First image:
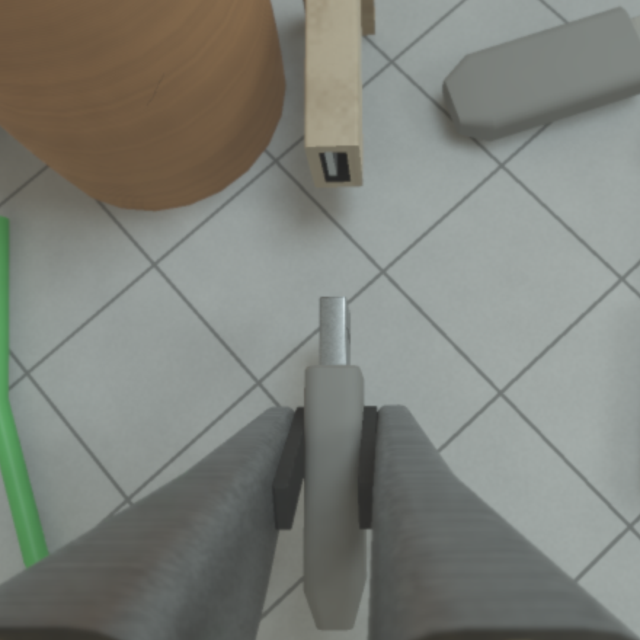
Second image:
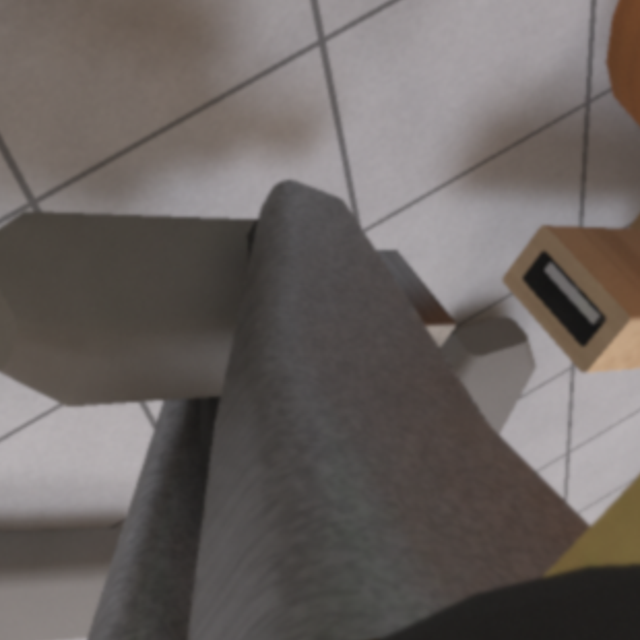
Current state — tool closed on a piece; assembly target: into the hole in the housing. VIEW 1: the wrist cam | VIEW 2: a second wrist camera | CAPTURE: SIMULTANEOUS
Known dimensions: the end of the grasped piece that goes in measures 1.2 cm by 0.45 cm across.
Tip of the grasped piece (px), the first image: [335, 305]
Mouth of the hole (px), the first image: [335, 167]
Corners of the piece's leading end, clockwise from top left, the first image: [319, 296], [346, 295], [350, 312], [326, 313]
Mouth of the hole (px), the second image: [563, 298]
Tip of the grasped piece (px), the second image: [416, 300]
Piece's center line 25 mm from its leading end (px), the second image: [239, 303]
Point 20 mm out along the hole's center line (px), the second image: [452, 300]
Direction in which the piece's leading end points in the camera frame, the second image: [0.80, -0.03, 0.60]
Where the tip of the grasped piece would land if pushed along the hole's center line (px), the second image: [564, 297]
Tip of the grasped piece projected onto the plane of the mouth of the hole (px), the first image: [335, 167]
